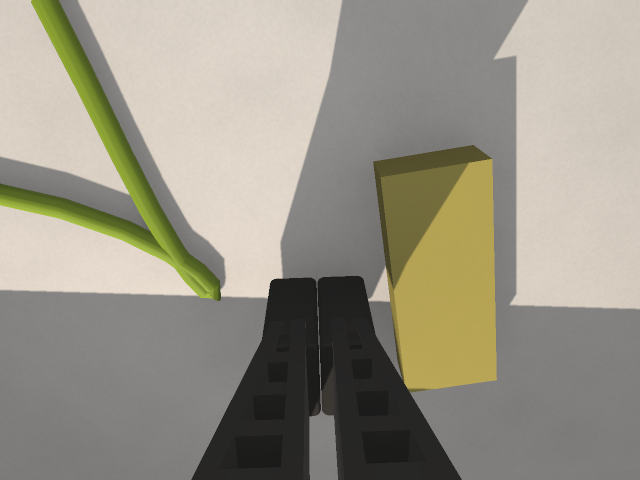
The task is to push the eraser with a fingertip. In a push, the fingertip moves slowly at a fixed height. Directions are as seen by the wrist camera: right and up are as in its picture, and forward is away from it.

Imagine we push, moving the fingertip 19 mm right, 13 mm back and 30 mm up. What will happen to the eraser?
It slides, and turns clockwise by about 25° (seen from above).
